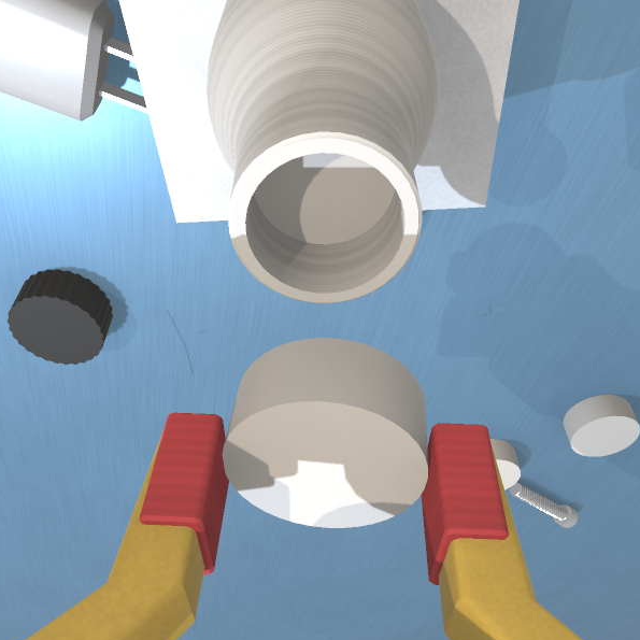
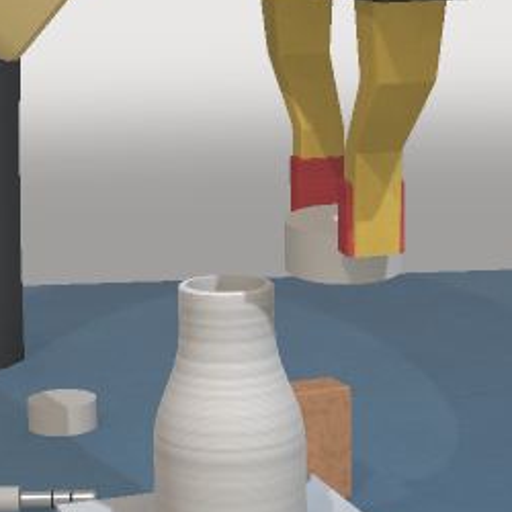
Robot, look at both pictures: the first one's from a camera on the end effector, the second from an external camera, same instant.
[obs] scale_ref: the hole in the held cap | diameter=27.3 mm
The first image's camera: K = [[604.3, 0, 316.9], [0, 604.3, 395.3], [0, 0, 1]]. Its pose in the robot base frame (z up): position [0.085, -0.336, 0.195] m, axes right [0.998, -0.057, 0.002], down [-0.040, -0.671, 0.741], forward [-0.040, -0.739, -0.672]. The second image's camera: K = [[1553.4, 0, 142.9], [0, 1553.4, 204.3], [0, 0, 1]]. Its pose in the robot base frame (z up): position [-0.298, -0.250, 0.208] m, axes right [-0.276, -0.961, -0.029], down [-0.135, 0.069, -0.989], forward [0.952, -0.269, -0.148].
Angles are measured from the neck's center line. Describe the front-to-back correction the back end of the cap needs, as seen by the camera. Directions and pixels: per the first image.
Leaning away from the camera
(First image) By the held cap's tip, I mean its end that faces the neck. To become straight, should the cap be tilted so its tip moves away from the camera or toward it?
It should be tilted so its tip moves toward the camera.
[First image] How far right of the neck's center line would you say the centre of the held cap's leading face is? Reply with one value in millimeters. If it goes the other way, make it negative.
0.3
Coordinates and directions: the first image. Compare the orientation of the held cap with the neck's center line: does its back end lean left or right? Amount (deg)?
left, 6 degrees
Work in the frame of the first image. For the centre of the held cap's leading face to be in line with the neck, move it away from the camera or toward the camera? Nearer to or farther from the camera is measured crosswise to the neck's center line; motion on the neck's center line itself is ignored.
toward
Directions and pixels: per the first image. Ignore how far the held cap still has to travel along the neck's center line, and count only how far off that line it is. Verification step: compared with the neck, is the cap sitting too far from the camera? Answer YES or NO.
YES
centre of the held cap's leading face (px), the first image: [330, 408]
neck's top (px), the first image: [325, 229]
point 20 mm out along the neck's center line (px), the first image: [327, 332]
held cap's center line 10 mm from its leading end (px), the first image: [325, 454]
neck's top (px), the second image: [225, 283]
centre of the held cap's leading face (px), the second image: [344, 267]
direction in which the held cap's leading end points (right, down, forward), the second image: [0.04, 0.97, 0.25]
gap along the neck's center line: 1.7 mm
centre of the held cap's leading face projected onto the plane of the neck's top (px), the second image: [344, 273]
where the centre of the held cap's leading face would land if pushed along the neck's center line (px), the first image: [330, 400]
